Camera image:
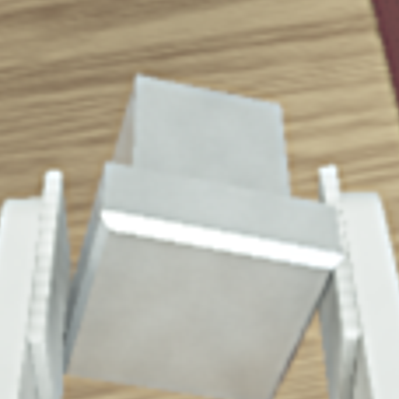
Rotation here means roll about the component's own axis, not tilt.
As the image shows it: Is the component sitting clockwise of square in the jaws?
yes
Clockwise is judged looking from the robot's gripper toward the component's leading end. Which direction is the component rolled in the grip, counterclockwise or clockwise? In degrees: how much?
clockwise, 16 deg
